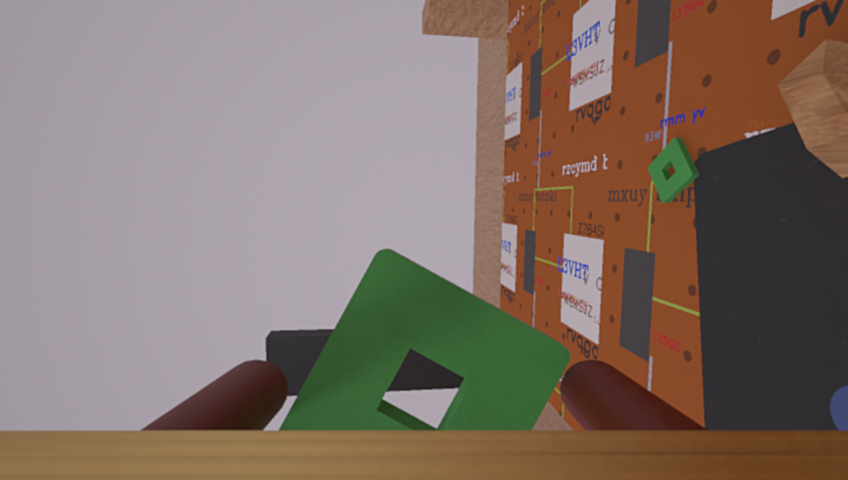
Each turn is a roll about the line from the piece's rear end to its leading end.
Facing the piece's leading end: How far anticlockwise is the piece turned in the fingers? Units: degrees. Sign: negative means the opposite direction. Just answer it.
29

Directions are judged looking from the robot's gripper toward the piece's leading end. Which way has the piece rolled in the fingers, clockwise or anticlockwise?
Clockwise

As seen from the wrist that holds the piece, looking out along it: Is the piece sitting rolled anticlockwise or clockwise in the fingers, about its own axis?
Clockwise

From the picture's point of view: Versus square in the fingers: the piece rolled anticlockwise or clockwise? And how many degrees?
Clockwise, 29°
